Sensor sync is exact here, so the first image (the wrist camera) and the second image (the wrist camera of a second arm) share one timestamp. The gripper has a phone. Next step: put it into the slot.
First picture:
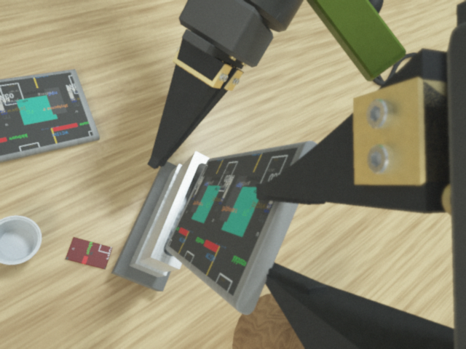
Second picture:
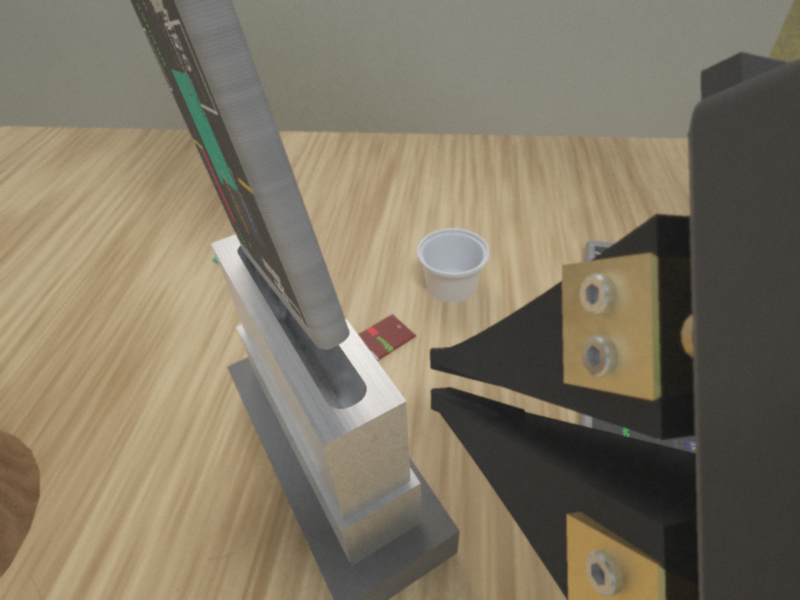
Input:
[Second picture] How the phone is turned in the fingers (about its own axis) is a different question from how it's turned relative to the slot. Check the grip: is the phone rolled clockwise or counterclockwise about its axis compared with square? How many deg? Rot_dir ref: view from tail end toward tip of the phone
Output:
Clockwise, 27.2 degrees
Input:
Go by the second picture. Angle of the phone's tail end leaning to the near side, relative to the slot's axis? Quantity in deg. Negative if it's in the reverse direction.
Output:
-14.1
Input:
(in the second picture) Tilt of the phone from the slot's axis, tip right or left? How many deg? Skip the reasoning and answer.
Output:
Right, 6.6 degrees
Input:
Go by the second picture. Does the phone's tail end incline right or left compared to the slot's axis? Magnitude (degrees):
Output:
Left, 6.6 degrees
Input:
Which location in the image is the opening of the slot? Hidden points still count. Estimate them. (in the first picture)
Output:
x=188, y=207
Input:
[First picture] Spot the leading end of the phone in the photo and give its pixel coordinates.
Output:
x=191, y=204
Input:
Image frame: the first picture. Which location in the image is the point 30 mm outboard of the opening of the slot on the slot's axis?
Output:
x=202, y=197
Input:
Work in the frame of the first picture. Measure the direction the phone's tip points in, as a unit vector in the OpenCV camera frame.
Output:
[-0.36, 0.02, 0.93]
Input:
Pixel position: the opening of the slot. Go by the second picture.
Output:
x=293, y=309
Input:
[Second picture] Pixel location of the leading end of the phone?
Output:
x=287, y=284
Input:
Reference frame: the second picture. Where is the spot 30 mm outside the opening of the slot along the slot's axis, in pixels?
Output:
x=269, y=220
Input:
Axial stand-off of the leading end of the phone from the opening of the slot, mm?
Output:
9.2 mm
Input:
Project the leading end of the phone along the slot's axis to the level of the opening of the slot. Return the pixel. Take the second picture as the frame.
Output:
x=293, y=309
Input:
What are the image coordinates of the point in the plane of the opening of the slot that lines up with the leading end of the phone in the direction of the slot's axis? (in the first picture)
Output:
x=187, y=207
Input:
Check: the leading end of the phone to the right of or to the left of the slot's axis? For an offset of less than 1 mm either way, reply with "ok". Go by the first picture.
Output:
ok
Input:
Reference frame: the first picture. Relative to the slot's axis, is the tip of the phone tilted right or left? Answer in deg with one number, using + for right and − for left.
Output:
1.9
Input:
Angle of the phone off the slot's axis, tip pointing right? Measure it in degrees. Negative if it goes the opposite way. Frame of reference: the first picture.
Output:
1.9
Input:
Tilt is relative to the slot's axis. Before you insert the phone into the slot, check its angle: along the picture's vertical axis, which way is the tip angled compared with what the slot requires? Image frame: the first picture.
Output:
Up
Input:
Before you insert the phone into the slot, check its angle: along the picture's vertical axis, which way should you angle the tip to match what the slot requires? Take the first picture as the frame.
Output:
Down
